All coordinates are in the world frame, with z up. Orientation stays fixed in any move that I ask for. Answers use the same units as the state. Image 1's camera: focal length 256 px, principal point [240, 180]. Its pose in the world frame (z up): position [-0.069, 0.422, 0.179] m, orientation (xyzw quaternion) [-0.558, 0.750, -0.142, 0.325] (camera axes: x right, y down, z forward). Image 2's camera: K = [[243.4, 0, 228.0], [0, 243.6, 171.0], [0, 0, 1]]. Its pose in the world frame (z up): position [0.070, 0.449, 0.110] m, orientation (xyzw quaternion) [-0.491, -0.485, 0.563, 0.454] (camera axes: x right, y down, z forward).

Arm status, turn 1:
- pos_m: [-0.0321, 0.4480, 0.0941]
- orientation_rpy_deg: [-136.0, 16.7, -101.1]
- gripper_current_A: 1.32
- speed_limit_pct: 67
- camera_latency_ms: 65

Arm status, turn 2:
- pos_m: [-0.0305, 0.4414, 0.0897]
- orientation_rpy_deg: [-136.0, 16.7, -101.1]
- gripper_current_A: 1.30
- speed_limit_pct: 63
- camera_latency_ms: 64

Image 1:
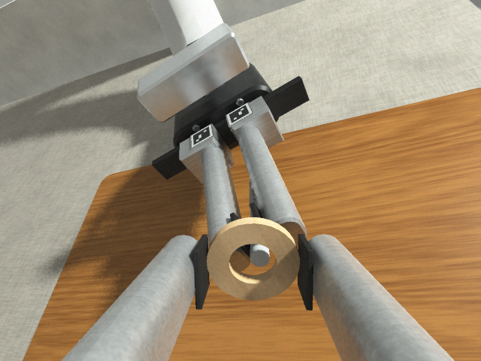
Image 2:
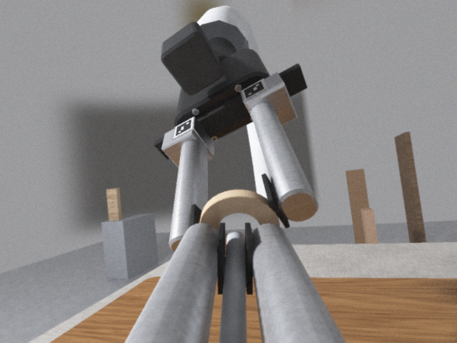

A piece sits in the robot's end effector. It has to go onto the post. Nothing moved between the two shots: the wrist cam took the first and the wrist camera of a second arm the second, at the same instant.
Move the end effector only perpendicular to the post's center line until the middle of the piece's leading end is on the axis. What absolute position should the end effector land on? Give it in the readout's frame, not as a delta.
[-0.0320, 0.4397, 0.0871]
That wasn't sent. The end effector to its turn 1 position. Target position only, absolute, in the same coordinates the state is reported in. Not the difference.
[-0.0321, 0.4480, 0.0941]
